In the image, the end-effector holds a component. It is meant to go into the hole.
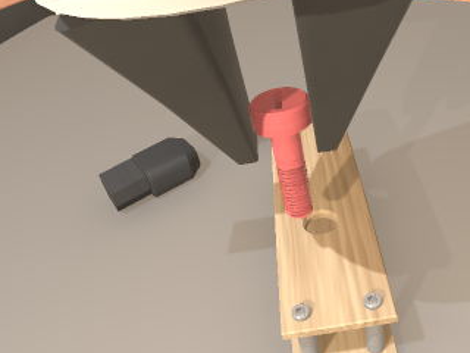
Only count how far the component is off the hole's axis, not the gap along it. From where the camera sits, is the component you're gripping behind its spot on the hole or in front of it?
In front
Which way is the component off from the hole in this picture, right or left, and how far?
Left, 5.5 mm
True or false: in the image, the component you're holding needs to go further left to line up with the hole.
False
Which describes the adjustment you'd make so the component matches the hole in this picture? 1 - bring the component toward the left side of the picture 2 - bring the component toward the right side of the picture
2
